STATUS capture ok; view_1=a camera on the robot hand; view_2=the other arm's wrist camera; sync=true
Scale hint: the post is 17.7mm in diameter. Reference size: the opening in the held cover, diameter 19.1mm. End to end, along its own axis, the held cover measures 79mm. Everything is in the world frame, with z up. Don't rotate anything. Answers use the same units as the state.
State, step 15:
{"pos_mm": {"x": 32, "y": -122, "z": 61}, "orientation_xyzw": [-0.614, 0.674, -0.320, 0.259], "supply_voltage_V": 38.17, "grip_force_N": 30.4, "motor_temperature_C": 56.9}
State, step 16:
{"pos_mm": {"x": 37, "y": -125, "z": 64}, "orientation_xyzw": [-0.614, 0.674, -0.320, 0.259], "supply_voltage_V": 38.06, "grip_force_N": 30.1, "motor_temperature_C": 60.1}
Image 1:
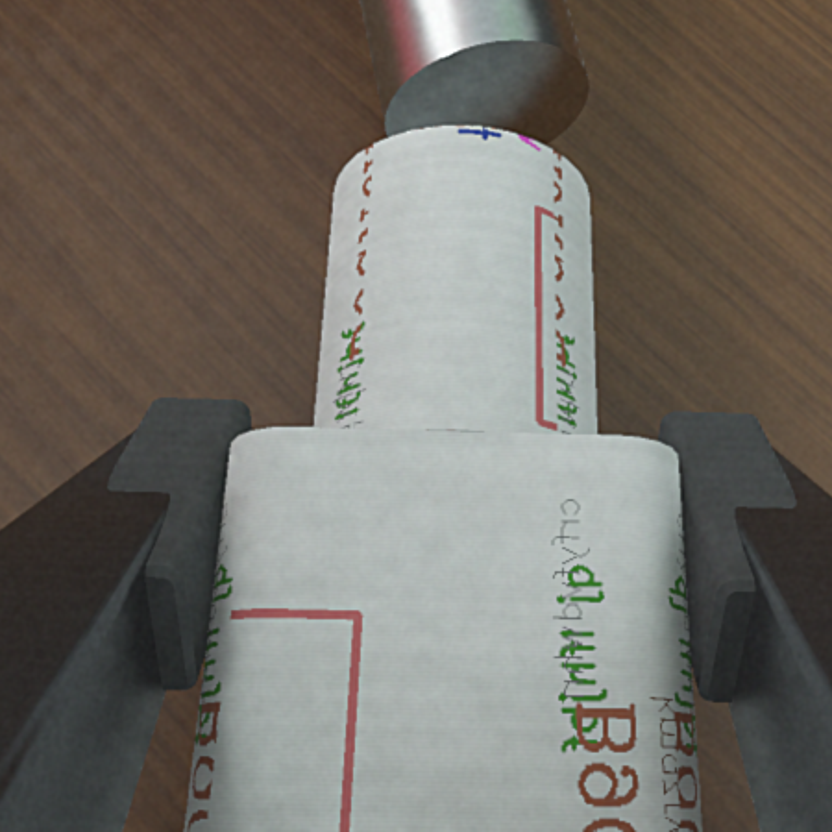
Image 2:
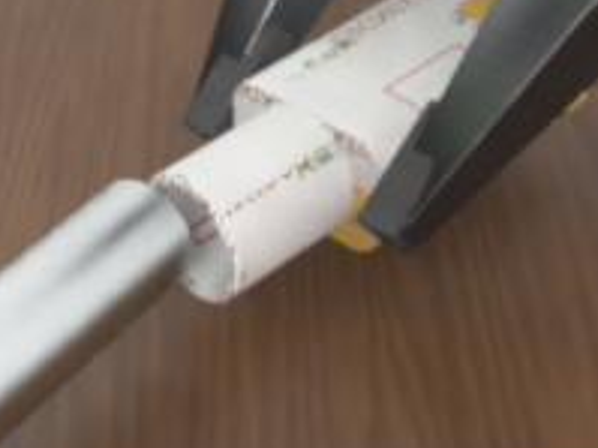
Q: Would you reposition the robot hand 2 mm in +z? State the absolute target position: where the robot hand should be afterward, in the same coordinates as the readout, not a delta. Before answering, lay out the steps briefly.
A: Now at {"x": 37, "y": -125, "z": 64}
Move by {"x": 0, "y": 0, "z": 2}
x: 37 + 0 = 37
y: -125 + 0 = -125
z: 64 + 2 = 66
=> {"x": 37, "y": -125, "z": 66}
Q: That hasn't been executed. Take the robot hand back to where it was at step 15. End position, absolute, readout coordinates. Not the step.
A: {"x": 32, "y": -122, "z": 61}
